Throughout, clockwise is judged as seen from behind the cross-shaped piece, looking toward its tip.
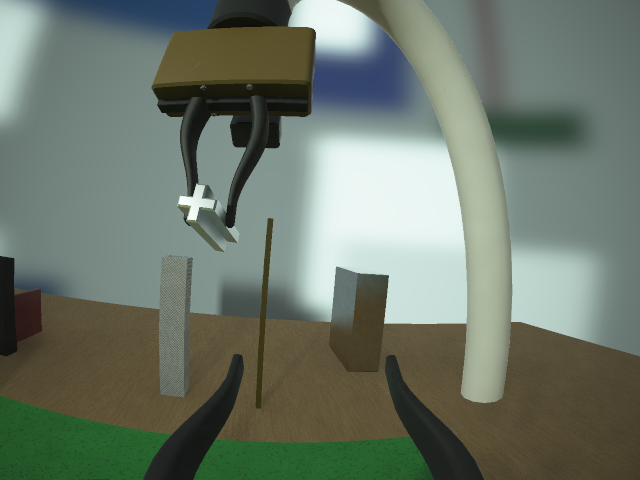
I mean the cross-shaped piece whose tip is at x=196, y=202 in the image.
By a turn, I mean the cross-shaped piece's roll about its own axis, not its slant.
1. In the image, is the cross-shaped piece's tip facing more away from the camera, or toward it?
Toward
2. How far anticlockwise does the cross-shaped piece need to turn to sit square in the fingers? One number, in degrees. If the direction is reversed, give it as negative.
-6
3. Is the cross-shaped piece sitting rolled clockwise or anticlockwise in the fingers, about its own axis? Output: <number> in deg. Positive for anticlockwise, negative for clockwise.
+6
